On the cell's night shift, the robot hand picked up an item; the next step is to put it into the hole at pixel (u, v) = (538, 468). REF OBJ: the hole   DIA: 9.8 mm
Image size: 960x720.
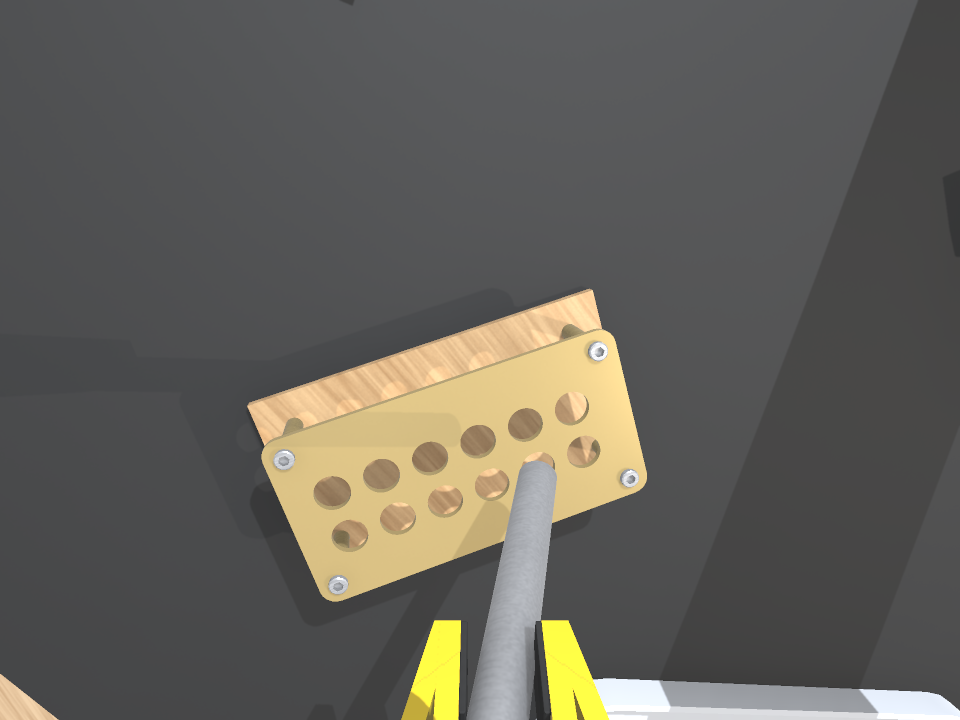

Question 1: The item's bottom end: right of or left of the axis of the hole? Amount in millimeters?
Left, 6 mm

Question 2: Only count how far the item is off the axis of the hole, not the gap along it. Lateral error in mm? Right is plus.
-6 mm

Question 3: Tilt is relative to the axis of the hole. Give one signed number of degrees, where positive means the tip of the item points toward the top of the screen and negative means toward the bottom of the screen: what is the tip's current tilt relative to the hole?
10

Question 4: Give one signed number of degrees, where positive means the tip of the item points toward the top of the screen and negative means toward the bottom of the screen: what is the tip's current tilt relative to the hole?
10

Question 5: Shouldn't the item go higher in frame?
No
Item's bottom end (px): [537, 476]
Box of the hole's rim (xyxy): [521, 452, 555, 484]
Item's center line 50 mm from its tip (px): [510, 645]
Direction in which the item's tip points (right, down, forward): [0.18, -0.41, 0.90]
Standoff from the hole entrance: 20 mm
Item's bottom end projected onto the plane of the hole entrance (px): [518, 445]
